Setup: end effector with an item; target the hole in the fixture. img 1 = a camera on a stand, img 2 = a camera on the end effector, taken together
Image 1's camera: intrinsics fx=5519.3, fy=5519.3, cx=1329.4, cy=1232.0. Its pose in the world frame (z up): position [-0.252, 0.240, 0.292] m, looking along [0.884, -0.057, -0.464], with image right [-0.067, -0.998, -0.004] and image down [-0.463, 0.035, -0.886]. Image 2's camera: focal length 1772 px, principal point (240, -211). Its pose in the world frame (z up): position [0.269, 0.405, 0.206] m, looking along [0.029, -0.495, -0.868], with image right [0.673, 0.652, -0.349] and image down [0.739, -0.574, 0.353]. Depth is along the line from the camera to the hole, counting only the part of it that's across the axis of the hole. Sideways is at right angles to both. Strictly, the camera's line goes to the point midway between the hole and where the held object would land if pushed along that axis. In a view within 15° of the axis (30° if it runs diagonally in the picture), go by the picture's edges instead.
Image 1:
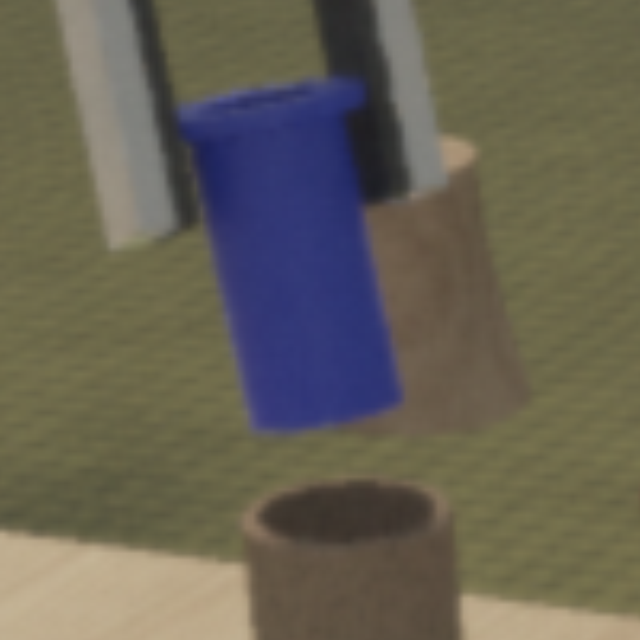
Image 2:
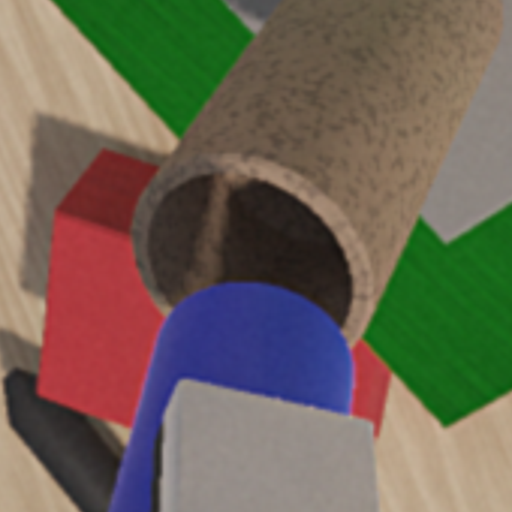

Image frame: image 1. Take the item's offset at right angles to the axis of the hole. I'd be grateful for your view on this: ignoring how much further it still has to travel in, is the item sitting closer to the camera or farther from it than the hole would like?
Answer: farther

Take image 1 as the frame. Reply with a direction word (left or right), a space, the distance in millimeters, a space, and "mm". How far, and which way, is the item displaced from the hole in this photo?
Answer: left 1.0 mm

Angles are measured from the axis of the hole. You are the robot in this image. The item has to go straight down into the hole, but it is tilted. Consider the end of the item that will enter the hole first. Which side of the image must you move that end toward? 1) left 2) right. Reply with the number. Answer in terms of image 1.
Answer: 1

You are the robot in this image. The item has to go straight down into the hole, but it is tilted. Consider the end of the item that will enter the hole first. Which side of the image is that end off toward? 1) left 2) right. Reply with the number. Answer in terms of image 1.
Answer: 2

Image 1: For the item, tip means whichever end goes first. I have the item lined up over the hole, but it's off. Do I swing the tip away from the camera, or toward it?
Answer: Away from the camera.

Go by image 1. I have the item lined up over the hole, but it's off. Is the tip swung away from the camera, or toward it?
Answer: Toward the camera.
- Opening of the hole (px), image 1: (346, 511)
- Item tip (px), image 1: (328, 414)
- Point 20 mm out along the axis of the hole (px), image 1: (330, 329)
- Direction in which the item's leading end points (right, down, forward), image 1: [0.16, 0.93, 0.32]
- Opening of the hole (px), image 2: (248, 268)
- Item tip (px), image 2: (253, 365)
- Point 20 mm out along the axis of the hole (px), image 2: (156, 423)
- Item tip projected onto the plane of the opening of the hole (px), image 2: (291, 295)
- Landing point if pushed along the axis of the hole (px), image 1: (336, 498)

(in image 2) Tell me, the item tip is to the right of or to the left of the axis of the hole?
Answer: Right
